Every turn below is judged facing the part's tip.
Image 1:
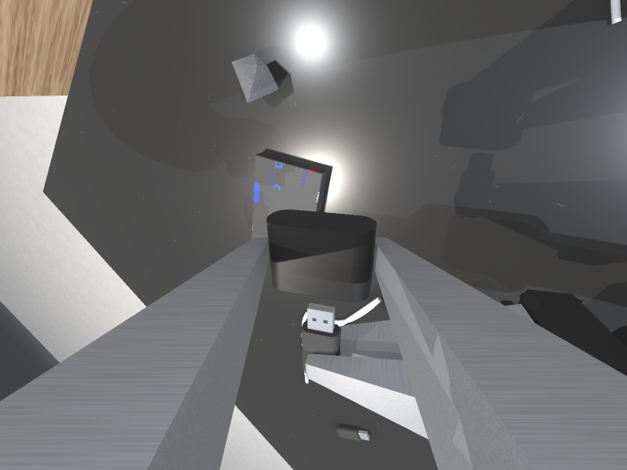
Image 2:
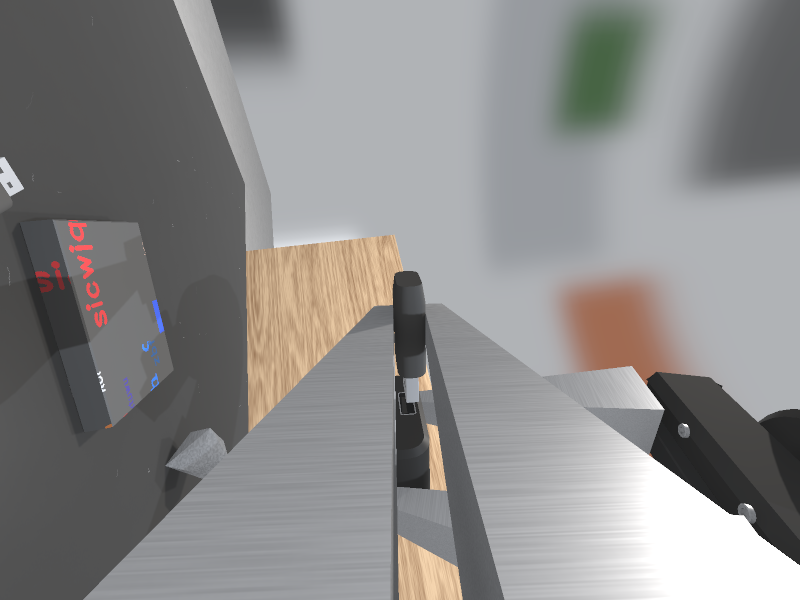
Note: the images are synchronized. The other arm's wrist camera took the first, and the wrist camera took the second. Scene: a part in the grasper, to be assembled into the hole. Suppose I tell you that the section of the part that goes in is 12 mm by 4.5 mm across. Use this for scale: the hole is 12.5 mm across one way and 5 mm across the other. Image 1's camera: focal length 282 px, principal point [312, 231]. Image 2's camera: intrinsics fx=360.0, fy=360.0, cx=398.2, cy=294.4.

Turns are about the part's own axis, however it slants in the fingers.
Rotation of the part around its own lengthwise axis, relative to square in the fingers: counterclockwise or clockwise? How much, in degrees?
4° clockwise
